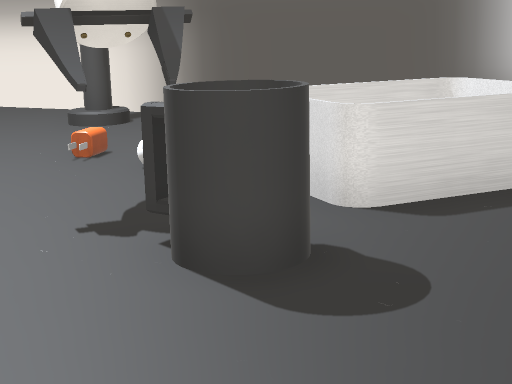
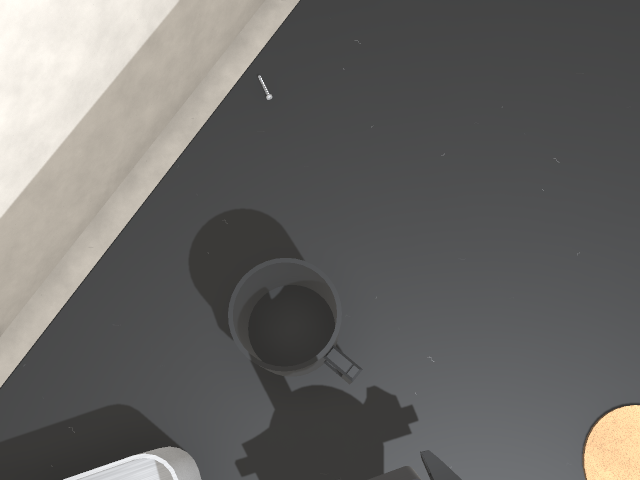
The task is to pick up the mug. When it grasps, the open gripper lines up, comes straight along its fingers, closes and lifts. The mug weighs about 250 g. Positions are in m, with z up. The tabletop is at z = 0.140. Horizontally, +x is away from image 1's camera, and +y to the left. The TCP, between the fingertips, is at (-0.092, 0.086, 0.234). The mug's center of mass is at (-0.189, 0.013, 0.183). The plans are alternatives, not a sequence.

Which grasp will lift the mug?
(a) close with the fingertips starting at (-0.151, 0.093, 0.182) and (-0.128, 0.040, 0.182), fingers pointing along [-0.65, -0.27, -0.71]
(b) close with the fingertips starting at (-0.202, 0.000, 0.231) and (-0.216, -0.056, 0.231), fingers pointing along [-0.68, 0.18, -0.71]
(b)
